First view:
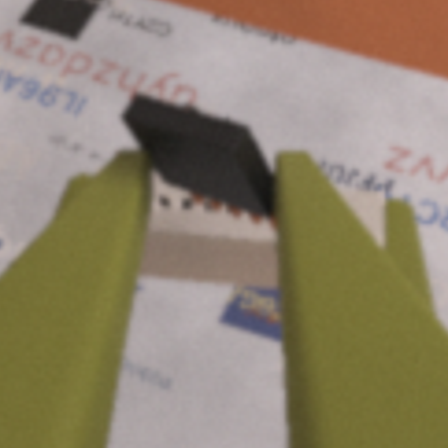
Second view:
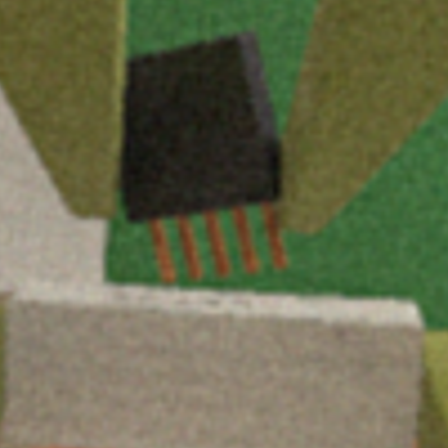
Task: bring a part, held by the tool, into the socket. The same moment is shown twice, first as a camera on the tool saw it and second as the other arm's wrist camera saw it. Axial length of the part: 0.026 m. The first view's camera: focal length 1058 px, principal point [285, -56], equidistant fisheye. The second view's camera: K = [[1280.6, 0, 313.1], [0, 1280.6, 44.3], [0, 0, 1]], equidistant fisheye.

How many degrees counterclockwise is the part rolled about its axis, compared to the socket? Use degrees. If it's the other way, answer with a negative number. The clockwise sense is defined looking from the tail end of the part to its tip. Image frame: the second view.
-23

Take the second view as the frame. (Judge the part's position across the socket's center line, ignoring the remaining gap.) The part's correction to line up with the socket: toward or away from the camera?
Away

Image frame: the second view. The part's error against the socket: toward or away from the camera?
Toward
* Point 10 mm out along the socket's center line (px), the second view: [183, 213]
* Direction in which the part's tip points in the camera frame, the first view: [0.26, 0.68, 0.68]
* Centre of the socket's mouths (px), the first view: [209, 205]
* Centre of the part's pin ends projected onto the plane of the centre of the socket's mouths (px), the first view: [238, 227]

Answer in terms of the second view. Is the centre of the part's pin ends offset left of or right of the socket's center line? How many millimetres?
Right, 4.8 mm

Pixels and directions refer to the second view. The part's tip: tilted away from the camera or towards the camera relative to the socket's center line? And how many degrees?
Towards, 1 degree

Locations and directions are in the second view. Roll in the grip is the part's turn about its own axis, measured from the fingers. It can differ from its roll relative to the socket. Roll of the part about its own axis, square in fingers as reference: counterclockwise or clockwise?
Clockwise
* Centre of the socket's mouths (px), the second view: [179, 299]
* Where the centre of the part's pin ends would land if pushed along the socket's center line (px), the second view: [222, 309]
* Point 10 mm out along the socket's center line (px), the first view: [205, 173]
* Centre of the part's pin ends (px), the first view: [238, 215]
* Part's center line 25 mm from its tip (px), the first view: [183, 123]

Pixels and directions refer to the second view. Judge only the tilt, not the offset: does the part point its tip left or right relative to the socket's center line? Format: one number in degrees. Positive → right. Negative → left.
16

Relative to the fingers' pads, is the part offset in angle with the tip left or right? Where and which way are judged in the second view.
Right
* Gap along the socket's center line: 3.9 mm
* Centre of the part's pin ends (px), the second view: [224, 275]

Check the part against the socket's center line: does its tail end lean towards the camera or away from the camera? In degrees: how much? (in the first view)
Away, 3 degrees

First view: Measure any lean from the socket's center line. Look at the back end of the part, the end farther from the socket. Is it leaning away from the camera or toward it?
Away
